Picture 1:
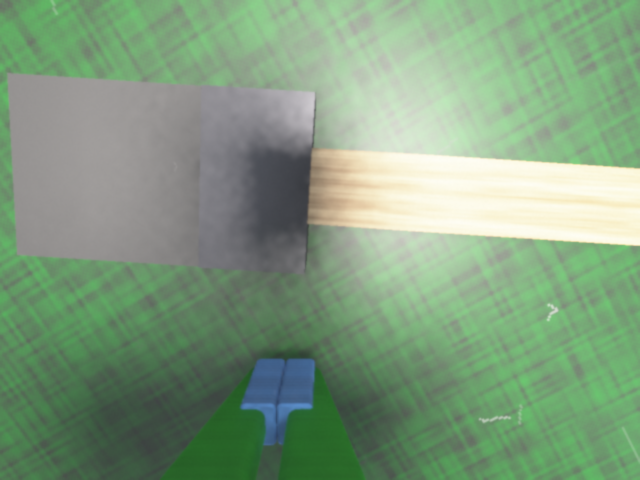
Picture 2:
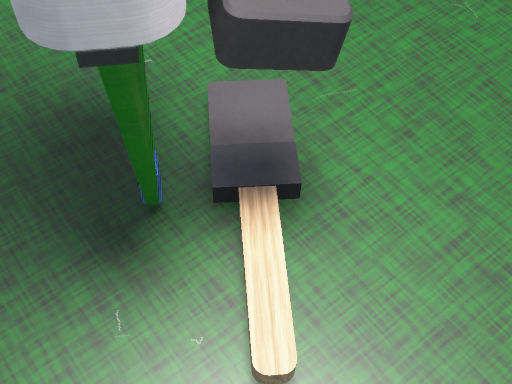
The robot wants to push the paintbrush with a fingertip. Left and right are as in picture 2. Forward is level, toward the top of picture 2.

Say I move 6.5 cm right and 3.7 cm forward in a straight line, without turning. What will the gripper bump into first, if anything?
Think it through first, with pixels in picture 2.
Path of the gripper's tip: (151, 190) to (284, 134)
Height above the table: 0.9 cm to 0.9 cm
After 2.7 cm, a finger hits the paintbrush at (212, 173).
Answer: The paintbrush
